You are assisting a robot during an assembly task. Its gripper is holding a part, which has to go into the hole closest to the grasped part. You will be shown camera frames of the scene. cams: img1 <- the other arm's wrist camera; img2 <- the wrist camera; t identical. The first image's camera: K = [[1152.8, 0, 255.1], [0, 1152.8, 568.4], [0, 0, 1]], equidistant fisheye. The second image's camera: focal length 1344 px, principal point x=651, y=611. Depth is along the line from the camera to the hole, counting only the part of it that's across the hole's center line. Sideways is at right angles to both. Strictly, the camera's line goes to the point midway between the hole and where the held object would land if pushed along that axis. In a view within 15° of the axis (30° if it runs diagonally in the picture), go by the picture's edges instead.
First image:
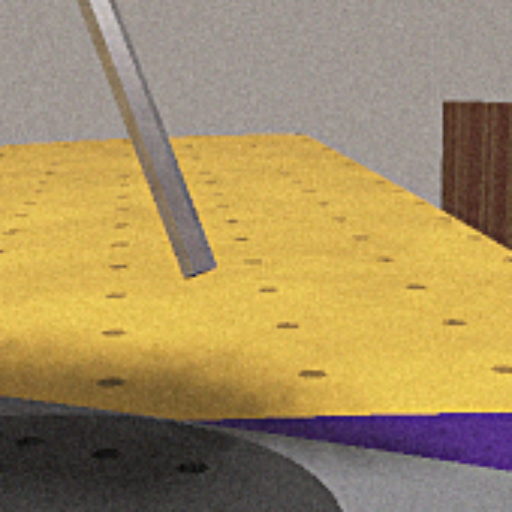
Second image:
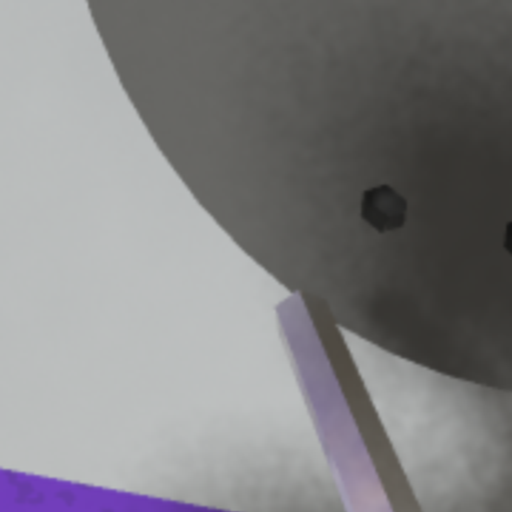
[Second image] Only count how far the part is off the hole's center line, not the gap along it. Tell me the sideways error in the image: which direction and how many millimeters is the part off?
Left, 2.2 mm
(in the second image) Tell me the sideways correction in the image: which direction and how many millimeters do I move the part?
Right, 2.2 mm
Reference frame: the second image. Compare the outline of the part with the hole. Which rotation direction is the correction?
Clockwise
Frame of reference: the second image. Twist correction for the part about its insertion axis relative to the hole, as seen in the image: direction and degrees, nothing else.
clockwise 11°
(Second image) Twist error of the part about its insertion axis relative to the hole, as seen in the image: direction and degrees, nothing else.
counterclockwise 11°
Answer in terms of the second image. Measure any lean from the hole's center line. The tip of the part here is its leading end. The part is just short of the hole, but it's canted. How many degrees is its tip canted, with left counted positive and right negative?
+22°
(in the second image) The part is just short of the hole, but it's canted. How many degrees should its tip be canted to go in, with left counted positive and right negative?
-22°
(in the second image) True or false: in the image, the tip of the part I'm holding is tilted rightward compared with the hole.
False
